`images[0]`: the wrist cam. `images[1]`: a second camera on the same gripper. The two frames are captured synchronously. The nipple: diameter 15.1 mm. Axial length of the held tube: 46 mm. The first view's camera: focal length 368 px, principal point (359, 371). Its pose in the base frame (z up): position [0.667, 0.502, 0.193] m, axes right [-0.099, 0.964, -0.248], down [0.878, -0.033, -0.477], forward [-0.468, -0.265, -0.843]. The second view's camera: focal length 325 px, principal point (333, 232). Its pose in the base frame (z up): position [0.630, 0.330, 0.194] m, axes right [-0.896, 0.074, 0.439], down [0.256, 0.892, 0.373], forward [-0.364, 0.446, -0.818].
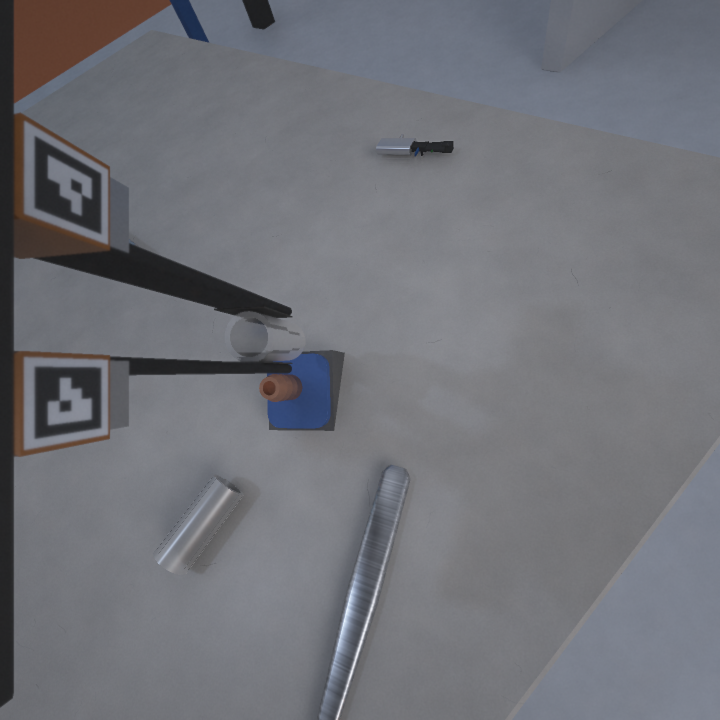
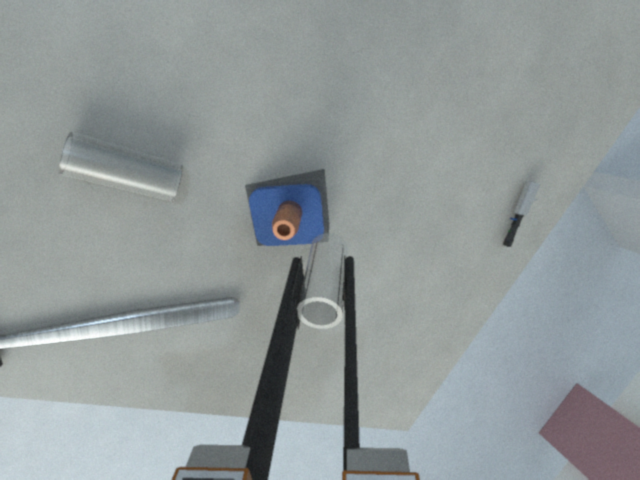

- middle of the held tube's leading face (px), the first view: (286, 341)
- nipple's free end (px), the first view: (269, 388)
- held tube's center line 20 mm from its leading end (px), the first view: (272, 339)
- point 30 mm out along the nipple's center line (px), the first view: (235, 389)
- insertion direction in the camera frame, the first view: [0.27, 0.02, 0.96]
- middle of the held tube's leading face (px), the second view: (329, 247)
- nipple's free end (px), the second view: (283, 230)
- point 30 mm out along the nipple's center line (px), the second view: (273, 259)
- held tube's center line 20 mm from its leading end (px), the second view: (325, 272)
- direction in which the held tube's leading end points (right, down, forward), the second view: [0.08, -0.58, 0.81]
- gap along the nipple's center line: 1.7 mm
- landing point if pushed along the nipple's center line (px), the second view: (329, 246)
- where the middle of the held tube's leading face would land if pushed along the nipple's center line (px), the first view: (288, 341)
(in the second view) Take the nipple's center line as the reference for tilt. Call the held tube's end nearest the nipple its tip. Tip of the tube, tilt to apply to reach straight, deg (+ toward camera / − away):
-9°
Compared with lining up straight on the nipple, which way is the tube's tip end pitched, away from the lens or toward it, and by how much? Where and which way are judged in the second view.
Toward the lens, 9°
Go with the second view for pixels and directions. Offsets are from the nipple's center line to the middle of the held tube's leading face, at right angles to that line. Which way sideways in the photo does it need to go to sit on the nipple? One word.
left
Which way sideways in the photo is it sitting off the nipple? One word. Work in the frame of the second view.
right
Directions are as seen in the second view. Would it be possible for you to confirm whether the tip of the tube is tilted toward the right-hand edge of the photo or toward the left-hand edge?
It is tilted toward the right-hand edge.
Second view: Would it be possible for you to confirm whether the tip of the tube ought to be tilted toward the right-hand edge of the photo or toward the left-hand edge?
It ought to be tilted toward the left-hand edge.
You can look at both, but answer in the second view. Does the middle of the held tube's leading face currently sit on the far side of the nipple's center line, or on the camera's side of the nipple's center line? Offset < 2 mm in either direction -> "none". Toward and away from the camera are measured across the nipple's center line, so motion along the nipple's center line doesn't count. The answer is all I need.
far side
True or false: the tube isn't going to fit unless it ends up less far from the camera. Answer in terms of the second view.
True
